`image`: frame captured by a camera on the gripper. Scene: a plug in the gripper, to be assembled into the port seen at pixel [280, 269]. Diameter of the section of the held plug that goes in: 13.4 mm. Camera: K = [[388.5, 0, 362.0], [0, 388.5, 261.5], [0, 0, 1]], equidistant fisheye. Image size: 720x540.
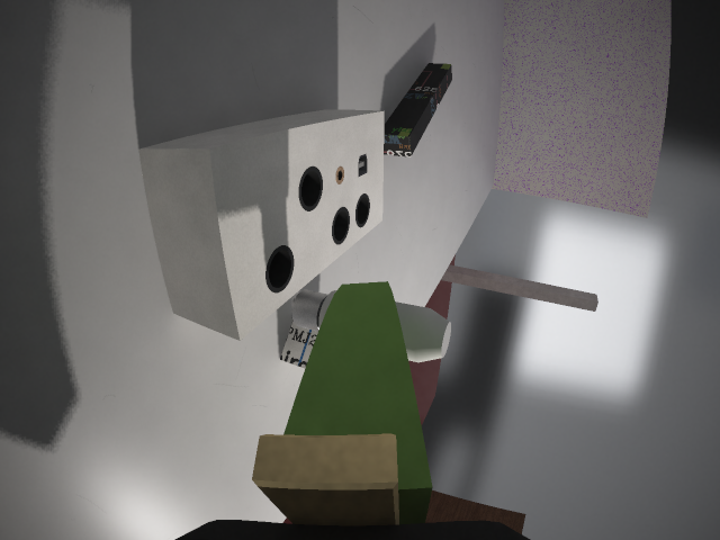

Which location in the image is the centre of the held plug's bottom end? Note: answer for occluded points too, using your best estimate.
[298, 307]

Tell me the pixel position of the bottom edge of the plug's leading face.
[295, 319]

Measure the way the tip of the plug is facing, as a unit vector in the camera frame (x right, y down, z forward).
[-0.90, -0.14, 0.41]

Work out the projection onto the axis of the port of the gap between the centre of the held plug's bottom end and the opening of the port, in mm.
7.7

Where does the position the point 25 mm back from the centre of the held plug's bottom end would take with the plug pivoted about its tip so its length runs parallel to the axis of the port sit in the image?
[361, 324]

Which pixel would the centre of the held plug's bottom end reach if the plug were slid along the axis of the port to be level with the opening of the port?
[280, 301]

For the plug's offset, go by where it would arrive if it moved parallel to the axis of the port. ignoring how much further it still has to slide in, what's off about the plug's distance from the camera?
it's too far

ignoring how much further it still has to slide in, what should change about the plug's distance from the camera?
make it closer

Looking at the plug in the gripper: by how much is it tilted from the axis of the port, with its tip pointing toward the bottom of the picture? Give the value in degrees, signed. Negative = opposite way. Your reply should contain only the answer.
2

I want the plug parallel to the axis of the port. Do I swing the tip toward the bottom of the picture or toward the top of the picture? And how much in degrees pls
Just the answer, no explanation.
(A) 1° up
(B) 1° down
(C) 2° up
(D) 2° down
C

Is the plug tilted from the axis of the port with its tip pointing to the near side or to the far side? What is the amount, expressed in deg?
3° to the far side

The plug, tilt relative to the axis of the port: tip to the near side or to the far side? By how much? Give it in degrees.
3° to the far side

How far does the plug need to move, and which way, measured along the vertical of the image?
11.4 mm toward the top

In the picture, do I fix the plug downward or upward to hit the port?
Fix it upward in the picture.
